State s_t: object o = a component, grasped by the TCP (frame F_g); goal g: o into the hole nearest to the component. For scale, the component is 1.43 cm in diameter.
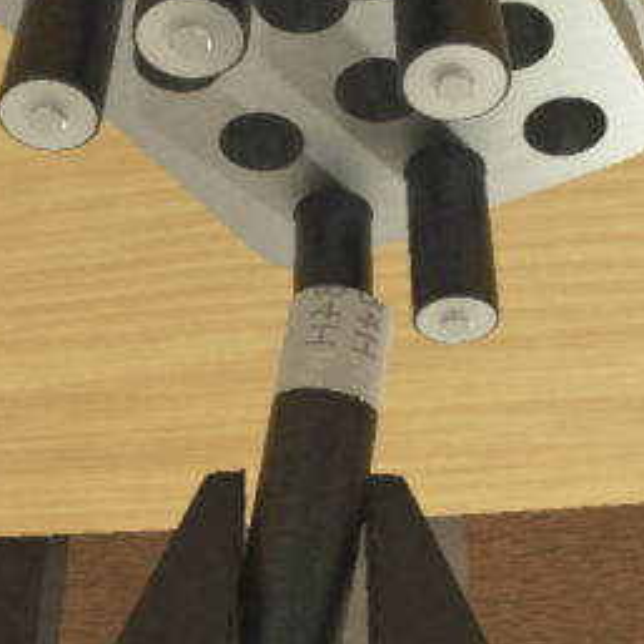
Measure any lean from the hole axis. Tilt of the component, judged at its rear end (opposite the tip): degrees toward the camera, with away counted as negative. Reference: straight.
-8°

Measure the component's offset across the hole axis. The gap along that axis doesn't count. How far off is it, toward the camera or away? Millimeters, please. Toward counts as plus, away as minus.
+2 mm

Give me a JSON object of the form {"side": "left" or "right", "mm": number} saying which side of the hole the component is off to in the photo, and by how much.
{"side": "left", "mm": 6}

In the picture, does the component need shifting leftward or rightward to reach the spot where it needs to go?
It needs shifting rightward.

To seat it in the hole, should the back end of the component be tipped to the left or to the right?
right
